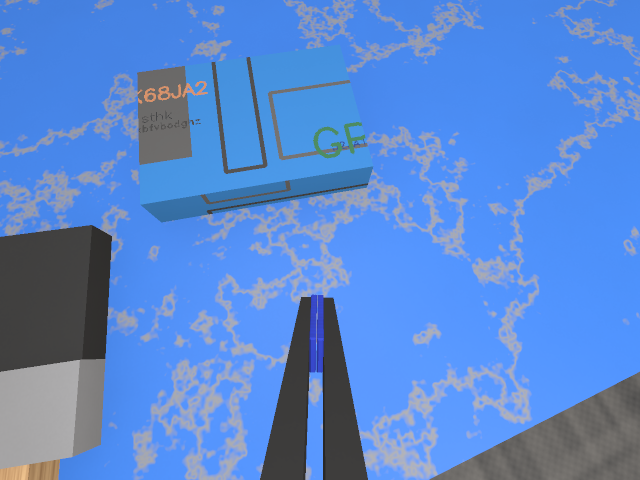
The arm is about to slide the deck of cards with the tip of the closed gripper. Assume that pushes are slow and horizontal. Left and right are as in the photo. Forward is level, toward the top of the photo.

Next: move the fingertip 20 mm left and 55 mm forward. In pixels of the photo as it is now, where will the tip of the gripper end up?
(265, 165)

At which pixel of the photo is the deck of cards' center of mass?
(253, 130)

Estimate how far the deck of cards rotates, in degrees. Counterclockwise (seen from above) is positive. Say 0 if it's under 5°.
0

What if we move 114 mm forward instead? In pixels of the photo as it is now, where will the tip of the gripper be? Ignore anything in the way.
(317, 47)
